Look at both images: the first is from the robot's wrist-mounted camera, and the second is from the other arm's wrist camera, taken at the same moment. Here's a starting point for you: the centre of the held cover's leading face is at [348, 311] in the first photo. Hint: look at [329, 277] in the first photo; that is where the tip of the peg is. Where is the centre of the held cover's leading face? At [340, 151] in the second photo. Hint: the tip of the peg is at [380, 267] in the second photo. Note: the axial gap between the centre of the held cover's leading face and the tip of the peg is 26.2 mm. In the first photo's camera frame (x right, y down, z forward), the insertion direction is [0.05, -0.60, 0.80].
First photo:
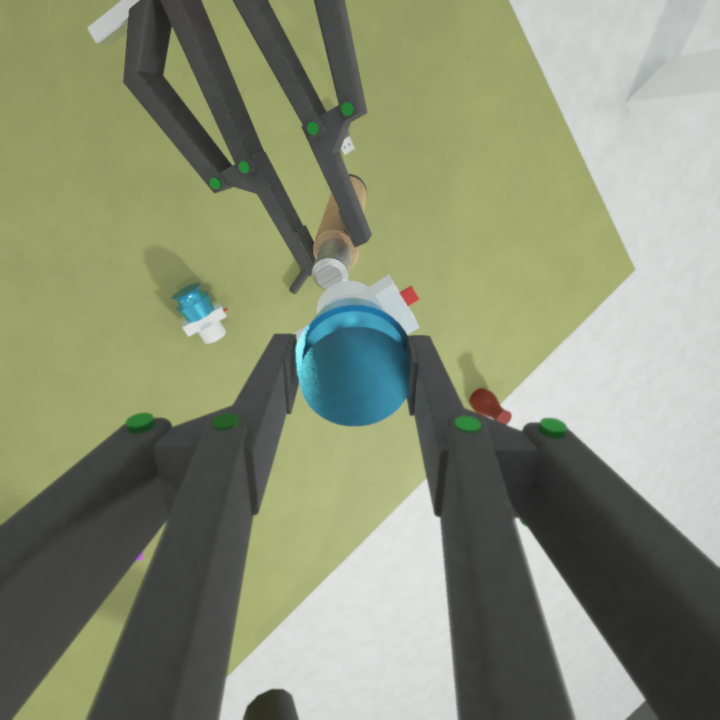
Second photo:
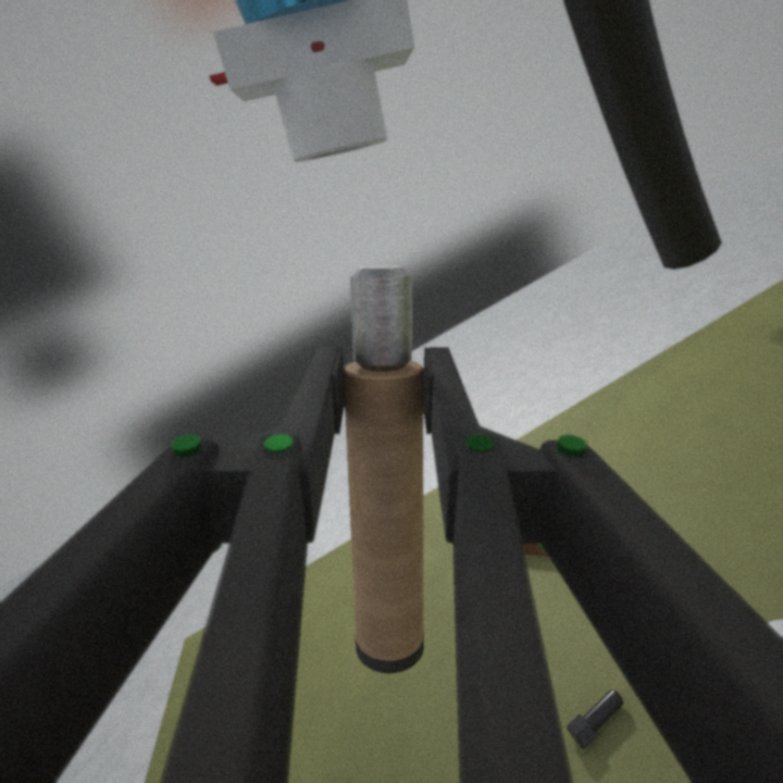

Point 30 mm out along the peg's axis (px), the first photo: [320, 316]
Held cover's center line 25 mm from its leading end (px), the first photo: [351, 338]
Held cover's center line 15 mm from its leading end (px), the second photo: [323, 77]
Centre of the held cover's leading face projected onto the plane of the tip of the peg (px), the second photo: [345, 267]
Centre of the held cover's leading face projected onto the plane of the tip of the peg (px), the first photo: [353, 277]
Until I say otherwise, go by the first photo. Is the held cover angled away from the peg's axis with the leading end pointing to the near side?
No
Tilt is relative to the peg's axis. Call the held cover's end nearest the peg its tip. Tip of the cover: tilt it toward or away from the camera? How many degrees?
Toward, 12°
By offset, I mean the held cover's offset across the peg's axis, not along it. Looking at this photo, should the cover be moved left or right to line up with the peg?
It should be moved left.
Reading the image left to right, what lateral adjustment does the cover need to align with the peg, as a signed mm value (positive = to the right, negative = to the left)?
-9.5 mm
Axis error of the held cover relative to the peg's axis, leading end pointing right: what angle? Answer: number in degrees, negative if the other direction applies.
-4
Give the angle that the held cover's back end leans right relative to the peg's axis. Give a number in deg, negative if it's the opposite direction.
4
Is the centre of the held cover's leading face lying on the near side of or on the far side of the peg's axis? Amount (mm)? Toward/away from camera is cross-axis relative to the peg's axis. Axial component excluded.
Near side, 2.0 mm
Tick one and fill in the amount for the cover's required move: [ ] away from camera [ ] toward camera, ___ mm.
Away from camera, 2.0 mm
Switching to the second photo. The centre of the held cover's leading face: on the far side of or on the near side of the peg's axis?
Far side
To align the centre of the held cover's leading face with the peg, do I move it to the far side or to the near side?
Near side
